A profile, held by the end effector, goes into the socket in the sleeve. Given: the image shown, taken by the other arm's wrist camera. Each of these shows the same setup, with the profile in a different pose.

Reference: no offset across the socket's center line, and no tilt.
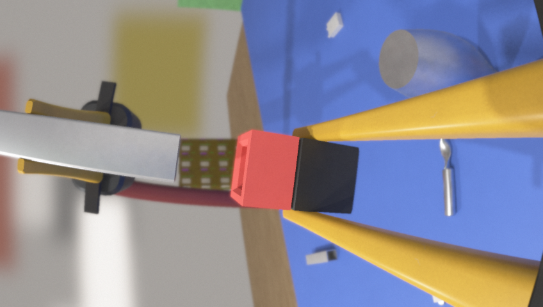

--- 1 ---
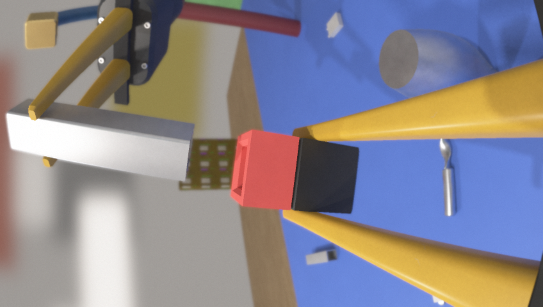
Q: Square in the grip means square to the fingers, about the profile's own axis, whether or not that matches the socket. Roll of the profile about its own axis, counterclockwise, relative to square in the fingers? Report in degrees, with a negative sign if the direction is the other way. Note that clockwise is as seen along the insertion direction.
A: 14
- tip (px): (189, 151)

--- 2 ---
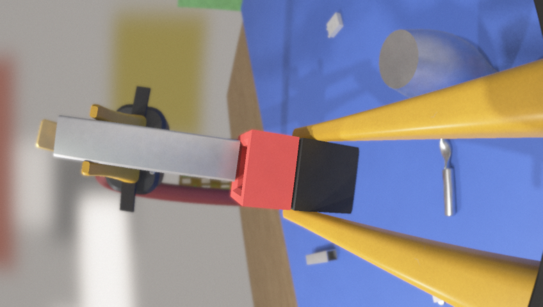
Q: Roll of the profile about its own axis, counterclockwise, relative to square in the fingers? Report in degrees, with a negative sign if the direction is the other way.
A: -4
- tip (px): (234, 160)

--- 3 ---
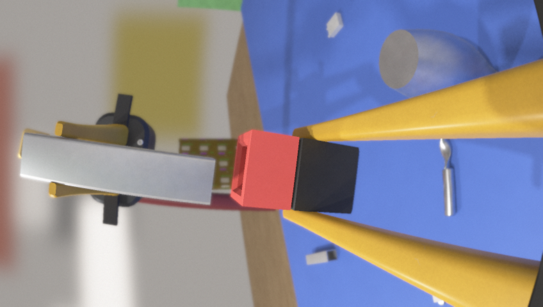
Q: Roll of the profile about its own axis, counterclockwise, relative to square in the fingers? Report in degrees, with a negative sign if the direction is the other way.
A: -3
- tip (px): (210, 179)

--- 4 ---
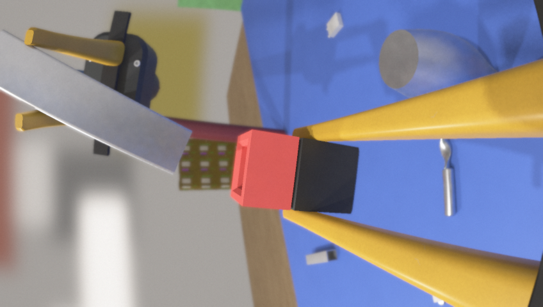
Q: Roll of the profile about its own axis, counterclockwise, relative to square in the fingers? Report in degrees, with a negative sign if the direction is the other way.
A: 11
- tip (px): (176, 151)

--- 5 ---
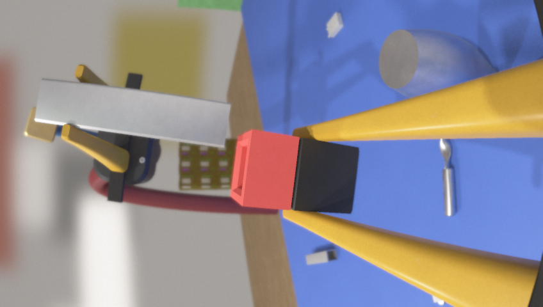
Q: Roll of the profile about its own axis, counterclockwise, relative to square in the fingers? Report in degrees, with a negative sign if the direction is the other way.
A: -9
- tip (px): (225, 125)

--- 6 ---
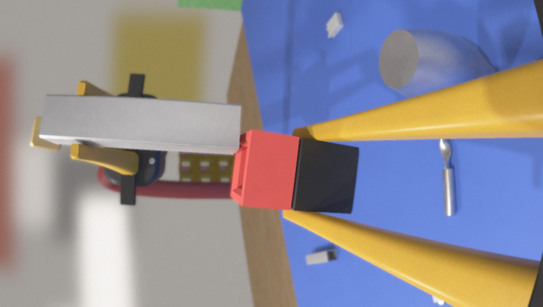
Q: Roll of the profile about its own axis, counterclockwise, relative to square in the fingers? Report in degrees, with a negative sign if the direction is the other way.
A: 6
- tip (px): (236, 131)

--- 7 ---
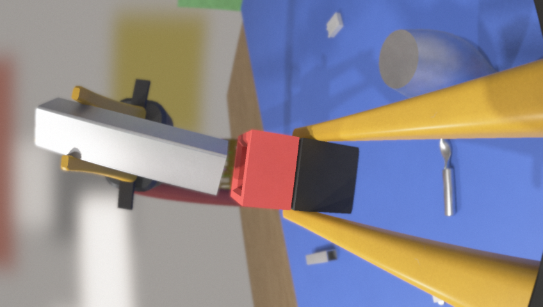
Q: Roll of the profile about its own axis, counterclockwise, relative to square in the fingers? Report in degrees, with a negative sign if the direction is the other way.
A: -24
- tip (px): (222, 167)
